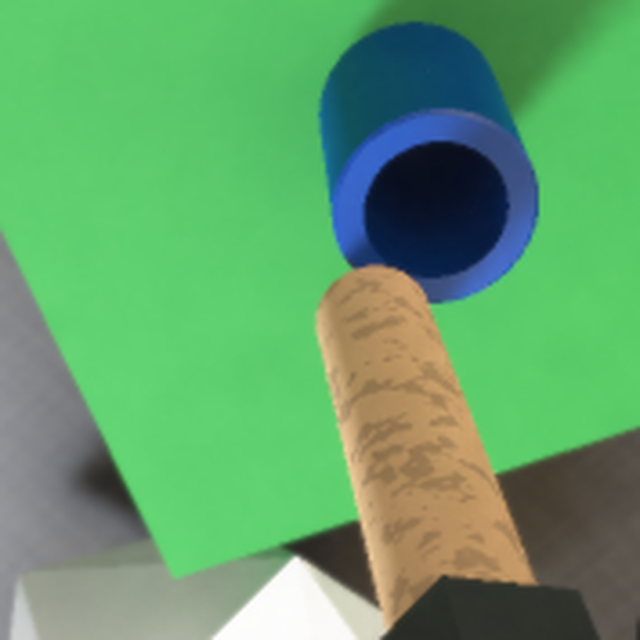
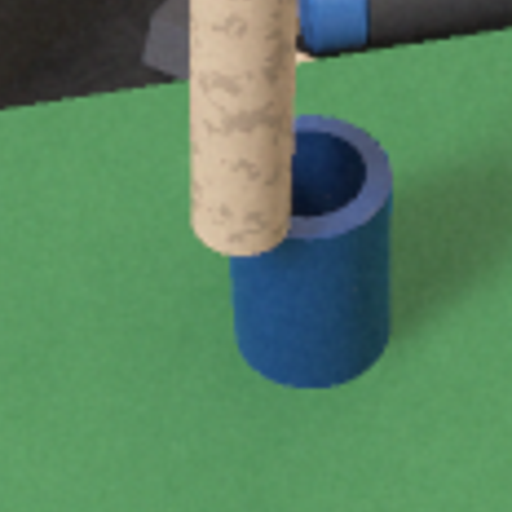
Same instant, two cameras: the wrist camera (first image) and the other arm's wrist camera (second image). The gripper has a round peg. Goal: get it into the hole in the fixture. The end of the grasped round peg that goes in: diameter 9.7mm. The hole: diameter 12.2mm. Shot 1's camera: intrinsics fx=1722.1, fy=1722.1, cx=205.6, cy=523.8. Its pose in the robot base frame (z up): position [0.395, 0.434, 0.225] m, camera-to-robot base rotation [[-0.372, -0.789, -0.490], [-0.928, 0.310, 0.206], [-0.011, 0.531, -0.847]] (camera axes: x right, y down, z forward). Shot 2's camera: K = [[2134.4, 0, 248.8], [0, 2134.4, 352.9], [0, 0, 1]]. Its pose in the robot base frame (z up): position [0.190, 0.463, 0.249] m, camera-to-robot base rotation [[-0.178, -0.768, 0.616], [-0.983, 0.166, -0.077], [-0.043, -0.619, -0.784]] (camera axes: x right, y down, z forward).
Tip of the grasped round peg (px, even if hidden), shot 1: (371, 314)
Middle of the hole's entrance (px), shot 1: (436, 211)
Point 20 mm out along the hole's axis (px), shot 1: (463, 313)
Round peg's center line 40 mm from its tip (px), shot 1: (443, 550)
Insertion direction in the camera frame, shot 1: [0.01, -0.53, 0.85]
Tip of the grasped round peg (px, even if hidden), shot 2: (240, 227)
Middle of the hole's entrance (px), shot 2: (307, 173)
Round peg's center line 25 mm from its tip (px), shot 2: (243, 38)
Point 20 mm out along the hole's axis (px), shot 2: (302, 28)
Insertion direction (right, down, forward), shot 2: [0.04, 0.62, 0.78]
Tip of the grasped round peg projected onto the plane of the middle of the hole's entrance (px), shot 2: (241, 233)
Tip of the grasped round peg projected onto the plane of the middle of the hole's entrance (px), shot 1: (370, 310)
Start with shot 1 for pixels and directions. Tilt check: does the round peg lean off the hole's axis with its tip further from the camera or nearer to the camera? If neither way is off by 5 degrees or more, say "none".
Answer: none
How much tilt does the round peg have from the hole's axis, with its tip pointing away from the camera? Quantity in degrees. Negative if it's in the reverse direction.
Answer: 1.6
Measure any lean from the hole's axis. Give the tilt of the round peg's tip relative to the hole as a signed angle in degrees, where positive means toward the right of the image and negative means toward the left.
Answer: -3.2°
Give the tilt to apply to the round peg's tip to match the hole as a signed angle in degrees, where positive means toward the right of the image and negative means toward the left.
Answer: +3.2°
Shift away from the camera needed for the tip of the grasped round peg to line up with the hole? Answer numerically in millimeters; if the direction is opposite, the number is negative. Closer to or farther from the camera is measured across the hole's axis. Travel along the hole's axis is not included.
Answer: -8
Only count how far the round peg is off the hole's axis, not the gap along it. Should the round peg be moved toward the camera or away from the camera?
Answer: toward the camera
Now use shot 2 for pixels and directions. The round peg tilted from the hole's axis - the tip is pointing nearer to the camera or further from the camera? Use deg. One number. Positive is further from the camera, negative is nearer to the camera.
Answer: -1.7
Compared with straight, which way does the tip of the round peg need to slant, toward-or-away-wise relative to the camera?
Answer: Away from the camera
